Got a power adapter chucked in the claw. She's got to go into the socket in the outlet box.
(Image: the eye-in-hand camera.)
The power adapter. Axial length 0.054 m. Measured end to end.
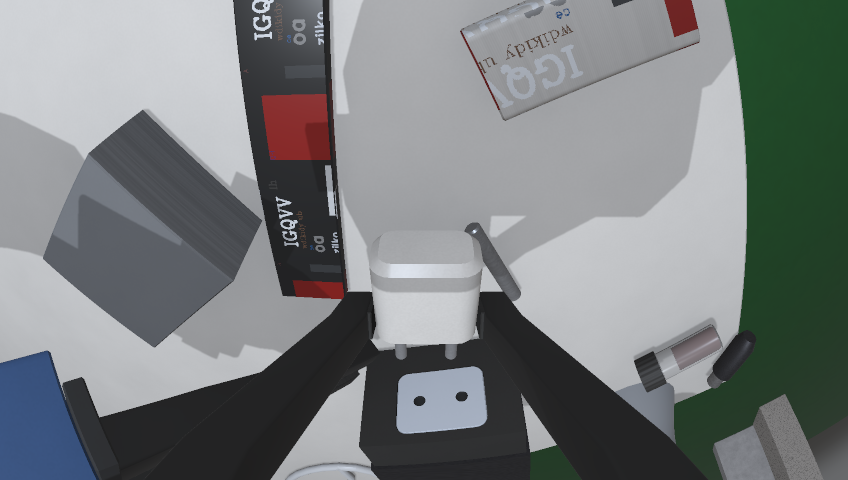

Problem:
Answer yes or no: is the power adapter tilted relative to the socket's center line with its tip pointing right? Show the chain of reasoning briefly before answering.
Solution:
Tip at (426, 355)
50 mm back along its center line: (426, 255)
If it were straight, that would be at (394, 260)
The difference has a component of 31.1 px right
At about 3.27 px/mm, that's 31.1 / 3.27 = 9.5 mm
Its rear end leans asin(9.5 / 50) = 11° that way, so its tip points left
So: no
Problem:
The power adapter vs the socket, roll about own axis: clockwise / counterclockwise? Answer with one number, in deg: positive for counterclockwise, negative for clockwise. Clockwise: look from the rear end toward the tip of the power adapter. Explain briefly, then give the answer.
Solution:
Across its tip, its midline runs from (395, 355) to (456, 355)
Matched to the socket, that would run from (395, 355) to (456, 355)
So it's rolled about 0°
So: 0
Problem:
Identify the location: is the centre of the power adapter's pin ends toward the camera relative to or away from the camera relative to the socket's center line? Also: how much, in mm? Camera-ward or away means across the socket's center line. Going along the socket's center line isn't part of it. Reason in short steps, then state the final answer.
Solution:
Tip at (426, 355), socket at (440, 398)
Gap along the axis ≈ 33.4 mm
Pushed straight in, it lands at (440, 398)
Its miss has a component of 0.4 px away from the camera
Scale that way ≈ 1.88 px/mm
Offset = 0.4 / 1.88 = 0.2 mm
So: away, 0.2 mm
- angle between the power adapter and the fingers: 66°
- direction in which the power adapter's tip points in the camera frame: [0.00, 0.80, 0.60]
